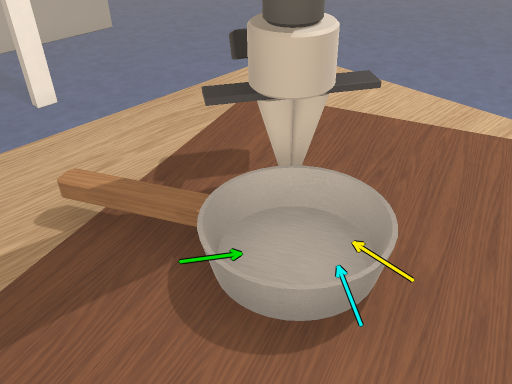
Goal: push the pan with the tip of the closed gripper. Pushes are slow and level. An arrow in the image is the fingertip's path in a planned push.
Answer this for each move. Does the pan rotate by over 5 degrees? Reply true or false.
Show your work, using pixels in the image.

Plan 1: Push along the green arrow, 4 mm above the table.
Center of mass: (279, 239)
Path: (180, 261) to (240, 253)
The line of the push goes through the center of mass.
That leaves almost no lever to turn it.
Answer: false
